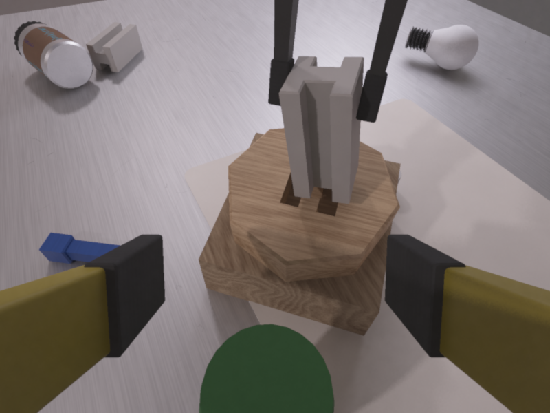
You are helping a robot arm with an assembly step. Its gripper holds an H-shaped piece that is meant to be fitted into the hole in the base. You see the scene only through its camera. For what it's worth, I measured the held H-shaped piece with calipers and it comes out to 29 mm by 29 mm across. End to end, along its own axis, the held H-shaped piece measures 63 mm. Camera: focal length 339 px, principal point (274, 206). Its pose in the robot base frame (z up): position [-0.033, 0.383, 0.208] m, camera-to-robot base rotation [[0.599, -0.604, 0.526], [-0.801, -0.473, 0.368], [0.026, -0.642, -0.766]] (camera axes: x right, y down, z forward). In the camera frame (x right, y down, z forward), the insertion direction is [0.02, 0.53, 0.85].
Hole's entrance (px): (313, 187)
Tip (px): (327, 181)
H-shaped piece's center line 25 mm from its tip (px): (325, 145)
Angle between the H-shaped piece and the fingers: 19.2 degrees
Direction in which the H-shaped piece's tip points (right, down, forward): [0.15, 0.64, 0.76]
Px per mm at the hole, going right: 1.8
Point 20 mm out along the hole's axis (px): (316, 164)
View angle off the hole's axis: 35.4 degrees
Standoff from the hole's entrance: 6 mm
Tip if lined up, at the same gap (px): (314, 180)
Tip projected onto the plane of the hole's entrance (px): (325, 187)
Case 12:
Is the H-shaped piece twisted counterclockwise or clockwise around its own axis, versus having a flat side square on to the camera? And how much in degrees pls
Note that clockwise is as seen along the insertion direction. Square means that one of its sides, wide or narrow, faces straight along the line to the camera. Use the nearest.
14.0 degrees clockwise
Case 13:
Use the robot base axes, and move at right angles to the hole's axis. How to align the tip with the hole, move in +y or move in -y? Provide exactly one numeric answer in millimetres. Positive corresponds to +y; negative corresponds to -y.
6
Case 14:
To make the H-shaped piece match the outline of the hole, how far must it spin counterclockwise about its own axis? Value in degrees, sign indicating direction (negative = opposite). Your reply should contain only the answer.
0.2
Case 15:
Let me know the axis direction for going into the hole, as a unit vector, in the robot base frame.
[0.14, 0.05, -0.99]
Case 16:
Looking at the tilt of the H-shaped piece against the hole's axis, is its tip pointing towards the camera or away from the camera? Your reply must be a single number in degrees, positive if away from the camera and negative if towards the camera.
-6.8
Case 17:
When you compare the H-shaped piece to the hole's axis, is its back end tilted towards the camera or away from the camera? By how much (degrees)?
6.8 degrees away
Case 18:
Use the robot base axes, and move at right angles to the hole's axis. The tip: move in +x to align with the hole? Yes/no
No
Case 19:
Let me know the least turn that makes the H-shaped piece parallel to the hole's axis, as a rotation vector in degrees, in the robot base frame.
[11, -2, 1]
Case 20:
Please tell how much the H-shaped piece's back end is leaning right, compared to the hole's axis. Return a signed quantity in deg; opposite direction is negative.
-8.9
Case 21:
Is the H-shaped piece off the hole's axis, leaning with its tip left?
No
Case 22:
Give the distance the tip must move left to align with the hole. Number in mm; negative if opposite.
7
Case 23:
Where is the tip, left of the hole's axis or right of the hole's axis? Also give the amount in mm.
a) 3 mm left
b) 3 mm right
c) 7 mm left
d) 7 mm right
d
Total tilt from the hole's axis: 11.2 degrees
